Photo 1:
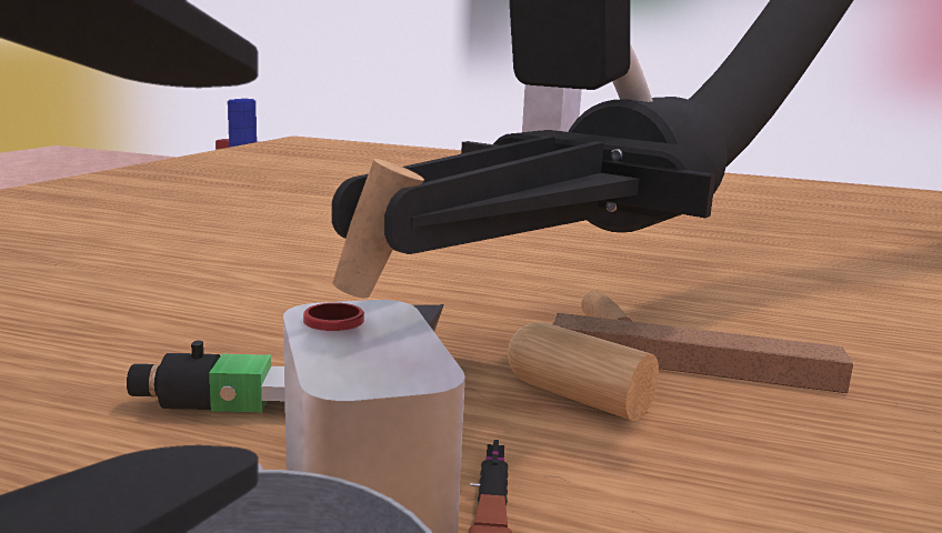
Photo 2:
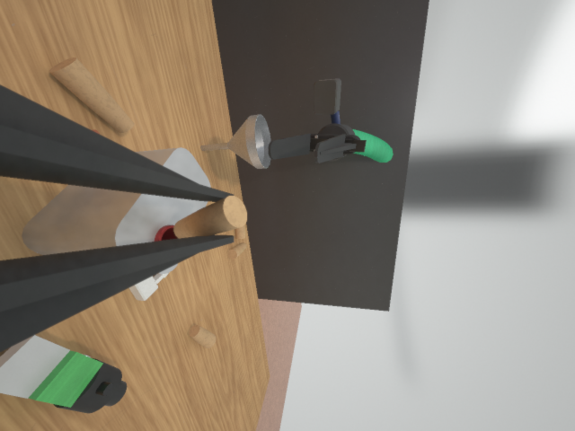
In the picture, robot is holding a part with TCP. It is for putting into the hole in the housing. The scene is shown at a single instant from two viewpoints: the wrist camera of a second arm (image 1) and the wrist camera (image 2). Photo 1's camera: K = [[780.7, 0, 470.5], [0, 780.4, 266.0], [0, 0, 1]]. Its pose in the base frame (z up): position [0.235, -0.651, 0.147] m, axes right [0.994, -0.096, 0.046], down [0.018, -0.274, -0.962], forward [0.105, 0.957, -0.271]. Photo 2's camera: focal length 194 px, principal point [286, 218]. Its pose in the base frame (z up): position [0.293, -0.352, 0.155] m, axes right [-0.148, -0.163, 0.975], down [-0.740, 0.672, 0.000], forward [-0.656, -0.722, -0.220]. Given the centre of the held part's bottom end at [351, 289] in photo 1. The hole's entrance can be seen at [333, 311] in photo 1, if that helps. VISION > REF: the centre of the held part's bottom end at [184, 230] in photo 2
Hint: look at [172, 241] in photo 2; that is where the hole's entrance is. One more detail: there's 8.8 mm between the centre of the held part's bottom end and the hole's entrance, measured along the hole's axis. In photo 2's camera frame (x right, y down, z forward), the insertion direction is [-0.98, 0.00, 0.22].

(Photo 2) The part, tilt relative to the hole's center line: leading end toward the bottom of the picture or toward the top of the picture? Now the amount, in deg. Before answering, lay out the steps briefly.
Leading end at [184, 230]
30 mm back along its center line: [221, 216]
If it were straight, that would be at [231, 230]
The difference has a component of 12.9 px toward the top of the picture
At about 1.91 px/mm, that's 12.9 / 1.91 = 6.8 mm
Its rear end leans asin(6.8 / 30) = 13° that way, so its leading end points toward the bottom of the picture
Final answer: 13 deg down
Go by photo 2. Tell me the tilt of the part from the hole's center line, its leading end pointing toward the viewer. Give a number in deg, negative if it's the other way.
-16
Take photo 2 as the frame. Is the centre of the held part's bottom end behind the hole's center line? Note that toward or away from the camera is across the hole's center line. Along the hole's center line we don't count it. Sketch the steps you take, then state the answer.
Photo 2: leading end at [184, 230], hole at [172, 241]
Photo 1: leading end at [351, 289], hole at [333, 311]
Let g be the gap along the axis, d the offset away from photo 2's camera, and s the offset downward in photo 2
s ≈ -6.6 mm
In photo 2 it looks 5.2 mm out along the axis: 0.73 g + 0.68 d + 0.02 s = 5.2
In photo 1 it looks 6.9 mm out along the axis: 0.94 g - 0.2 d + 0.26 s = 6.9
Solving: g = 8.8 mm, d = -1.6 mm
Final answer: No
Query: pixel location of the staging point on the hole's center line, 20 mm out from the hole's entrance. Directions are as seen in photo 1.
[333, 250]
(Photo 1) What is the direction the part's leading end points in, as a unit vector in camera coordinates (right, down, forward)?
[-0.39, 0.90, 0.21]
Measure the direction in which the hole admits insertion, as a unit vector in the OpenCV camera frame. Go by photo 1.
[-0.05, 0.96, 0.27]
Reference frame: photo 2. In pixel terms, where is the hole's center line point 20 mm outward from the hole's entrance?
[202, 242]
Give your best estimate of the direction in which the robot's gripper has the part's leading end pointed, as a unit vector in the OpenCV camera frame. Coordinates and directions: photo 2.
[-0.86, 0.25, 0.44]
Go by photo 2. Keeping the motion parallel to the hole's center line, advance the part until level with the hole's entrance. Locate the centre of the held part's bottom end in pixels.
[171, 229]
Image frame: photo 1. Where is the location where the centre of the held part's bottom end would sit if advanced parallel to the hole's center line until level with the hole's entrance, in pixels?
[351, 315]
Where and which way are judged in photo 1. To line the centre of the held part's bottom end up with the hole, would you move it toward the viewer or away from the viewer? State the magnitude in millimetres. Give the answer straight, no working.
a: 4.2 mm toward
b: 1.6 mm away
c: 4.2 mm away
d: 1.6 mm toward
c
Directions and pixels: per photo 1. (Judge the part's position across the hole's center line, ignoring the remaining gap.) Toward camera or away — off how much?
4.2 mm toward the camera.
